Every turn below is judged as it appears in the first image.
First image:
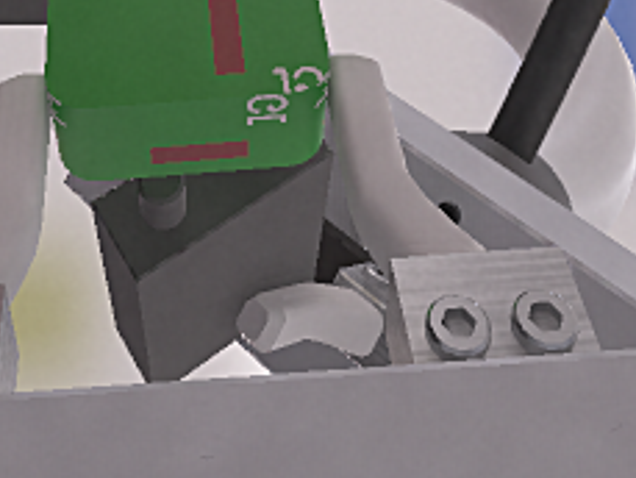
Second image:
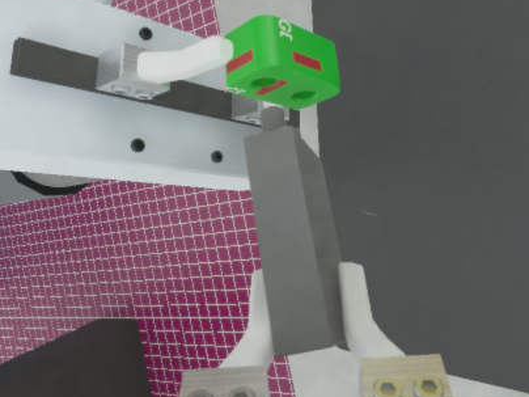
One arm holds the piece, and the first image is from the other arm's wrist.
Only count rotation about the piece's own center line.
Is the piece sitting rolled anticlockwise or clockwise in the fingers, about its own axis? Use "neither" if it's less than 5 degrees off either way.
clockwise
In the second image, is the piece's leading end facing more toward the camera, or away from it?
away
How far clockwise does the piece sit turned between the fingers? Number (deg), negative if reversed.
14.4
